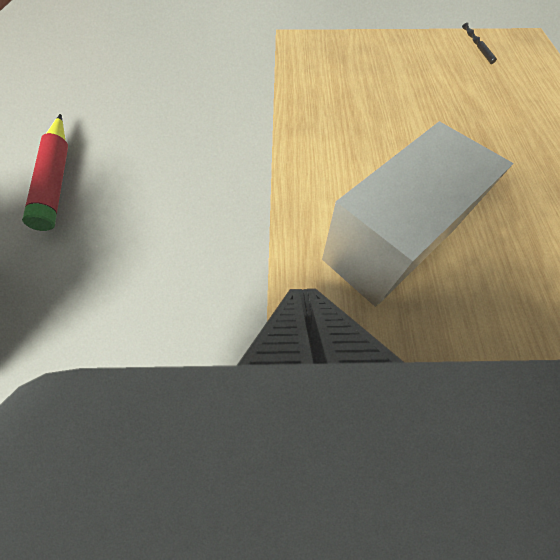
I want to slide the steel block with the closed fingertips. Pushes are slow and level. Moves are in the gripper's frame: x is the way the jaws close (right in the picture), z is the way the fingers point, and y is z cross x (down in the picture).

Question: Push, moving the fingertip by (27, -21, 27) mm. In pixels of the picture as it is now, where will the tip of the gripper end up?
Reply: (351, 239)

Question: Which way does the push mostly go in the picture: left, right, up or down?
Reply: up

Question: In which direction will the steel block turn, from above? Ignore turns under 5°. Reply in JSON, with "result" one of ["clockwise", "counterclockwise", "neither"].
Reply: {"result": "clockwise"}

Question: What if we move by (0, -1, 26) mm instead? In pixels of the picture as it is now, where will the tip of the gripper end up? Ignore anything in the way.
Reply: (298, 277)

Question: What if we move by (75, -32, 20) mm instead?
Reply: (457, 220)
